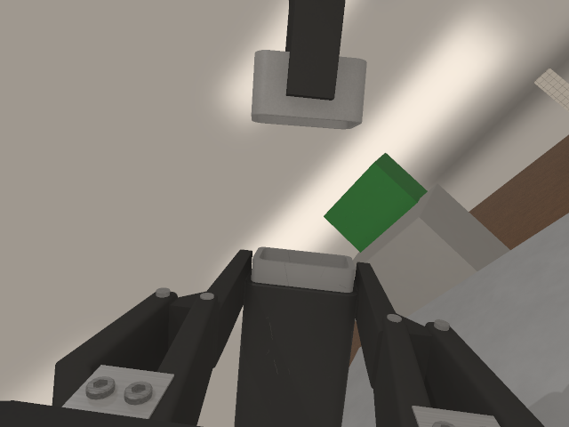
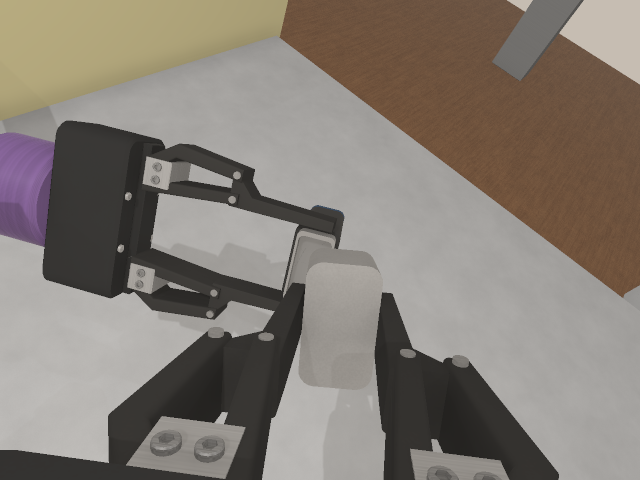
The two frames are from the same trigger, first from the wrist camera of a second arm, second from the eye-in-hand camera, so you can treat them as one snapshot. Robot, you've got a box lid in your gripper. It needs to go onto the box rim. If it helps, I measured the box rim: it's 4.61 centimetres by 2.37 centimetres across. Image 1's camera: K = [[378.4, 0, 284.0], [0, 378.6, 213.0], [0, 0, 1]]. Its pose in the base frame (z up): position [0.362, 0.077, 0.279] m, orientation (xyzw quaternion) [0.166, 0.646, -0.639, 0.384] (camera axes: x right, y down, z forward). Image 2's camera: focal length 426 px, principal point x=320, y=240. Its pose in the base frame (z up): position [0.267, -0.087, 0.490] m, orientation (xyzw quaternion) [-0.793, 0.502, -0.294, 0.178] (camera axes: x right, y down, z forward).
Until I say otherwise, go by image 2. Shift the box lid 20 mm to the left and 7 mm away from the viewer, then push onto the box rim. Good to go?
No. Swing the box lid's rear end 3.6 degrees to the left, pivoting on its leading end. Roll it 8.6 degrees clockwise, as seen from its rear end. Then make that move, and guide it straight on.
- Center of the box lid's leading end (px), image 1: x=304, y=122
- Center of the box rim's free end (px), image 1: x=304, y=257
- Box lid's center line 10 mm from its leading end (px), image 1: x=306, y=101
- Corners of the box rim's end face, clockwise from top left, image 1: x=259, y=246, x=351, y=256, x=356, y=270, x=251, y=259
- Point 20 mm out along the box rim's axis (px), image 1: x=308, y=215
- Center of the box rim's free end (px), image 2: x=308, y=270
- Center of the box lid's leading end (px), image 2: x=337, y=304
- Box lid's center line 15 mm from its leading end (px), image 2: x=338, y=316
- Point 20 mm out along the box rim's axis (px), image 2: x=304, y=279
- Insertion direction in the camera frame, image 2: [0.08, -0.20, 0.98]
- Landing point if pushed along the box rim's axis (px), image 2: x=342, y=268
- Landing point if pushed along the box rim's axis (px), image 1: x=292, y=246

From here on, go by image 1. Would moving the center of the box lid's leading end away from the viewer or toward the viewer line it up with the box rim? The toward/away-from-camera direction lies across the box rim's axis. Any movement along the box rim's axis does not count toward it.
Toward
